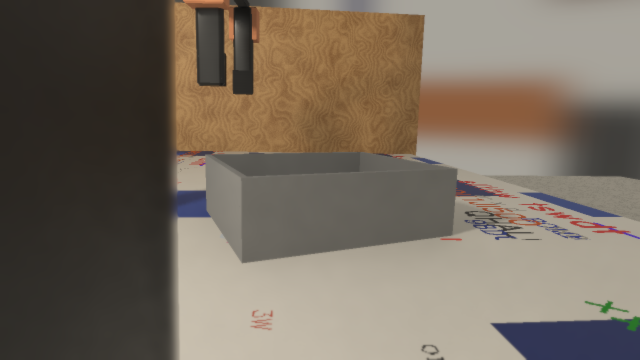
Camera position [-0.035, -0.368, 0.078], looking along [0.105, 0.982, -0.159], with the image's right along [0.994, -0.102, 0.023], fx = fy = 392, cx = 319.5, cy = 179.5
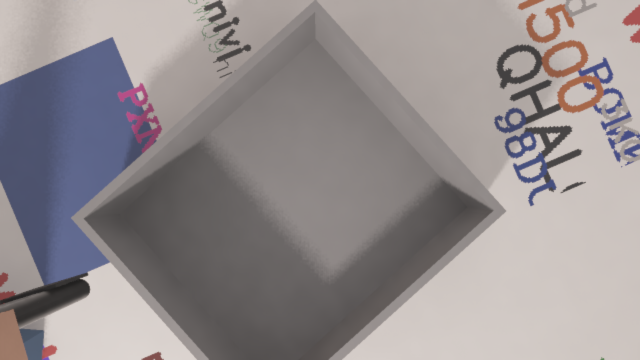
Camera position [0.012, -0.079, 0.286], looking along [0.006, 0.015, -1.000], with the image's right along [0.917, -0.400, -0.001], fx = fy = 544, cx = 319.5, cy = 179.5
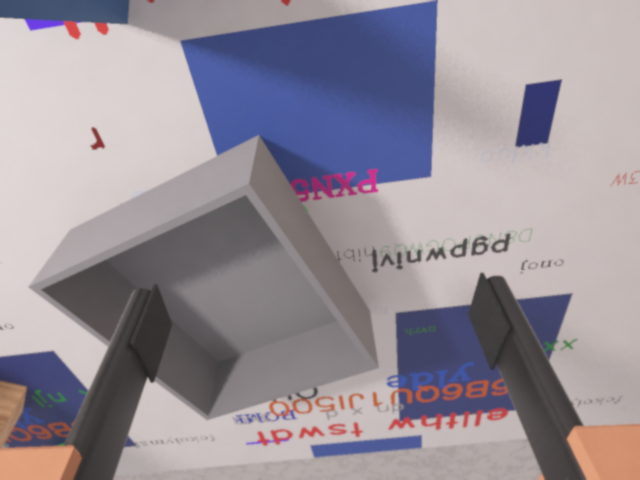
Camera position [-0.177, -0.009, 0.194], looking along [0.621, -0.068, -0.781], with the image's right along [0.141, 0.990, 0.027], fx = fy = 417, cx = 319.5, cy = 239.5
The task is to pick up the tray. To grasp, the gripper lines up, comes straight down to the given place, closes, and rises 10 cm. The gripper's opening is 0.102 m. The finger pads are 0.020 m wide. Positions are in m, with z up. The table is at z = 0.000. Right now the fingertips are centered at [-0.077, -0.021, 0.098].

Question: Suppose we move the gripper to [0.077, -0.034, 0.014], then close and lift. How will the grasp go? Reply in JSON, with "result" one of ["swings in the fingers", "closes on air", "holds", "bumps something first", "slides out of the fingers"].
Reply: {"result": "bumps something first"}
